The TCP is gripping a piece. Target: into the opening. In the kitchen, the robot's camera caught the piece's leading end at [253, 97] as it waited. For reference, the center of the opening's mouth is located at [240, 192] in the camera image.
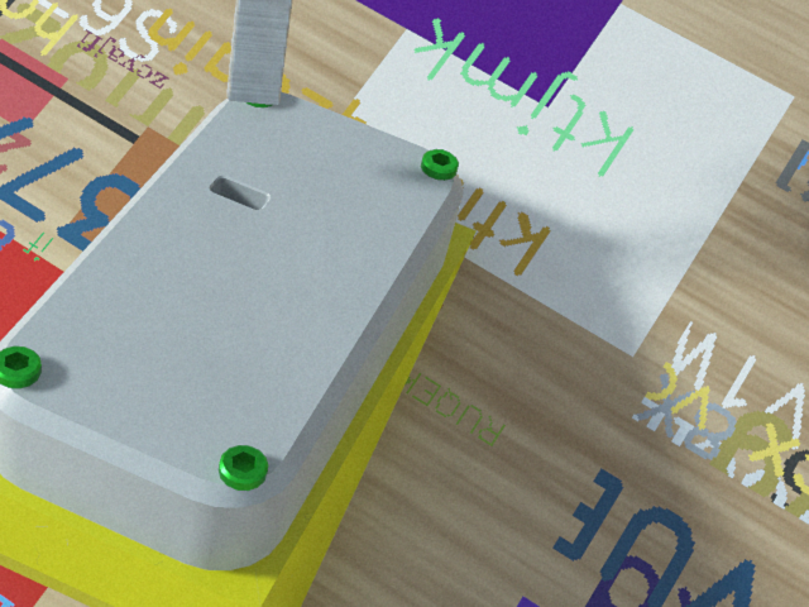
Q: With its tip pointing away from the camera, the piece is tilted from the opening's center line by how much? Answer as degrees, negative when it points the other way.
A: -4
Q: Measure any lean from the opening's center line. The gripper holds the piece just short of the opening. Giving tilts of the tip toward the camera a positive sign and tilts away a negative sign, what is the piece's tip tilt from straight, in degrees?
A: +4°
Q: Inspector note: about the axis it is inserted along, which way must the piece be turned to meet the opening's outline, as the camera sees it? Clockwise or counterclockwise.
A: clockwise
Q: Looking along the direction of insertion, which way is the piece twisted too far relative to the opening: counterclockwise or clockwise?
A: counterclockwise
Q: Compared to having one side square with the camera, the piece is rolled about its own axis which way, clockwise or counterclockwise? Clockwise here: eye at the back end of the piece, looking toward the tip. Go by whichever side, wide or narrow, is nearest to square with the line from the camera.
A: counterclockwise
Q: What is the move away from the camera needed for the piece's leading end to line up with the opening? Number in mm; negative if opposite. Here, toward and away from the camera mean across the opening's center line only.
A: -8.2
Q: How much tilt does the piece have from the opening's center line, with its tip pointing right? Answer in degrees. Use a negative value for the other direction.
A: 1
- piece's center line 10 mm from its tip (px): [259, 38]
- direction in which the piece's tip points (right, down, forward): [-0.17, 0.75, 0.64]
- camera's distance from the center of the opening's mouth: 20.5 cm
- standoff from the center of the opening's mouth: 11.5 mm
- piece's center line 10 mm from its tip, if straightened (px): [260, 41]
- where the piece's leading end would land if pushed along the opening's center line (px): [245, 157]
